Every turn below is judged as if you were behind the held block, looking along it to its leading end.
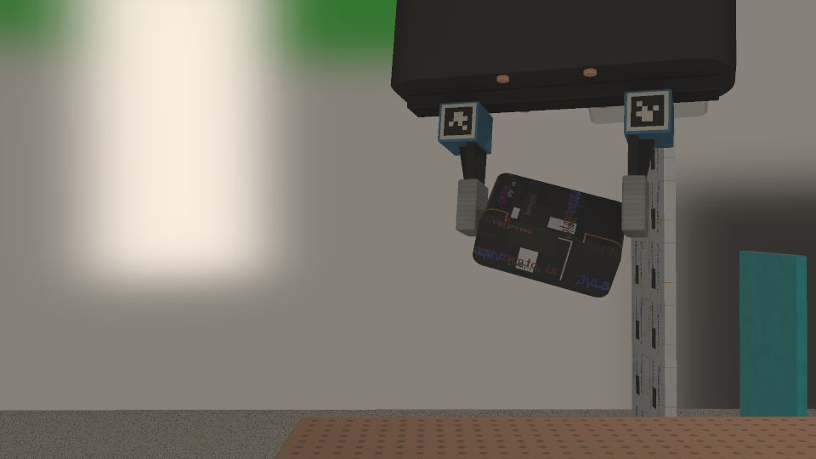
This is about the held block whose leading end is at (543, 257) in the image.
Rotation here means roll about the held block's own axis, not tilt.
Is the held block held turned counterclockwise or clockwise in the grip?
counterclockwise
